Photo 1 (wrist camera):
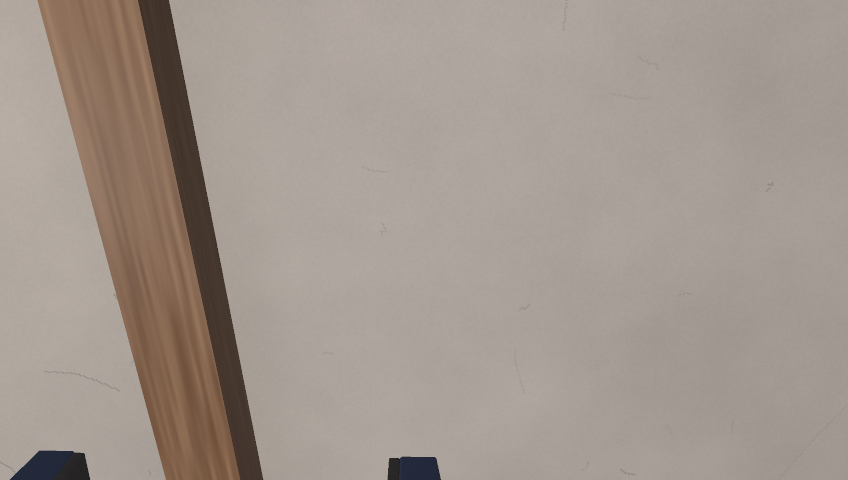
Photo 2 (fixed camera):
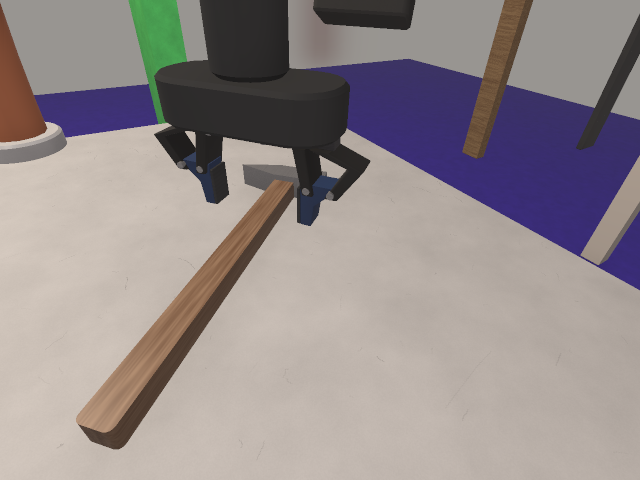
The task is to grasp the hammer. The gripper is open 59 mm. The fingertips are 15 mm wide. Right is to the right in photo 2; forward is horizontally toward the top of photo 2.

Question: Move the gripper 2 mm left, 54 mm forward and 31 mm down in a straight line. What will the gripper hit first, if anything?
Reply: Nothing
